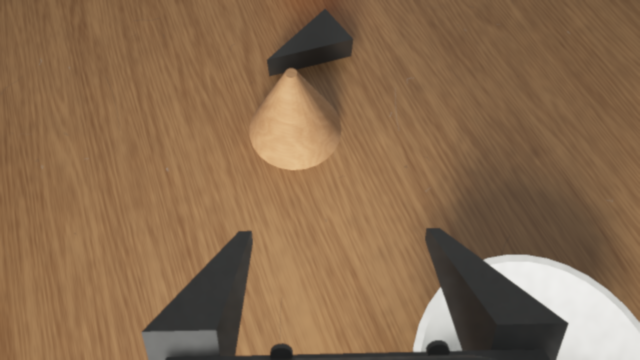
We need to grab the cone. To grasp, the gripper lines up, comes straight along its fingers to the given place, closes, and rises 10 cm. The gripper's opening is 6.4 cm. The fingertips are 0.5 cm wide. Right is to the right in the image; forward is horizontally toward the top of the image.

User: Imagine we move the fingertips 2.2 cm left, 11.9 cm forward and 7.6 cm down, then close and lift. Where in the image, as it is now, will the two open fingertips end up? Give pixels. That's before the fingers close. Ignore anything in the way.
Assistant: [246, 95] and [343, 94]

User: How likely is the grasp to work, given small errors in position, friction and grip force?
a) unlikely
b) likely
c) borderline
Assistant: c
